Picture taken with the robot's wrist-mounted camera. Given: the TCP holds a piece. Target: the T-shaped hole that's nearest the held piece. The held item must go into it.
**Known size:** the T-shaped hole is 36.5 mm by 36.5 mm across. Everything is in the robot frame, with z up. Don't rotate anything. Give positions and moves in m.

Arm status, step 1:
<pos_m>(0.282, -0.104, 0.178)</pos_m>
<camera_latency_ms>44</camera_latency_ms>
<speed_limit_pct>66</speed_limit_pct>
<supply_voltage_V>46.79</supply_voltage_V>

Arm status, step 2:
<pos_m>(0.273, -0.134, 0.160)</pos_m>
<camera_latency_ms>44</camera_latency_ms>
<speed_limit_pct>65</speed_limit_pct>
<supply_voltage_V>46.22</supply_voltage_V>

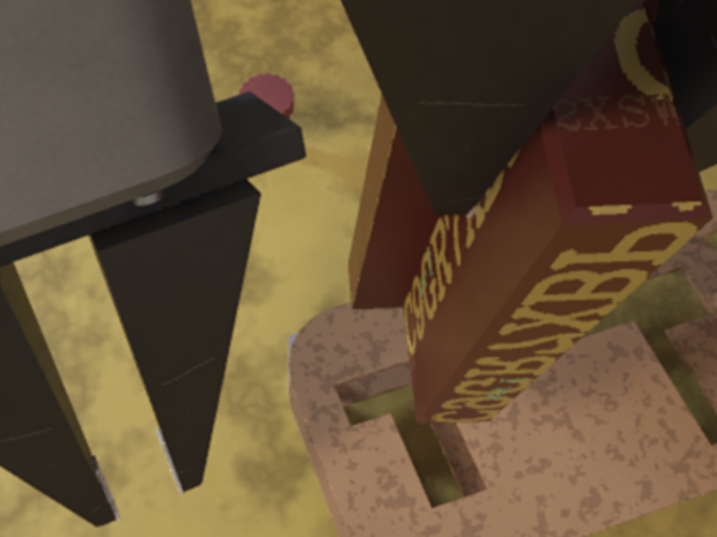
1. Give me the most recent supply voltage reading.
46.22 V

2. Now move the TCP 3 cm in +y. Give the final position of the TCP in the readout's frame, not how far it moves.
(0.273, -0.104, 0.160)

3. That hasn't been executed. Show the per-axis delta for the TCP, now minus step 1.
(-0.009, -0.030, -0.018)
